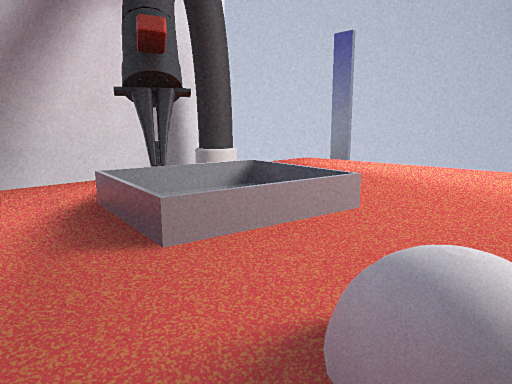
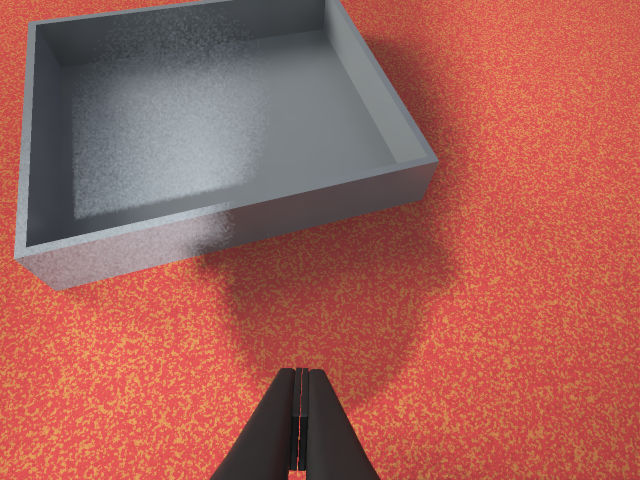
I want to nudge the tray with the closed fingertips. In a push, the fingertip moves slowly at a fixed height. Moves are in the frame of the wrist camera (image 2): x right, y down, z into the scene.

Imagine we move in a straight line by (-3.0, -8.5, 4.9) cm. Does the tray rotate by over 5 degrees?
No

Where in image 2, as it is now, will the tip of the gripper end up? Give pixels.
(242, 173)

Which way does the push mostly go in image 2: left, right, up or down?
up

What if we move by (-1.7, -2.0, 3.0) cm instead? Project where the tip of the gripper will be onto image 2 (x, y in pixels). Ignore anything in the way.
(265, 316)
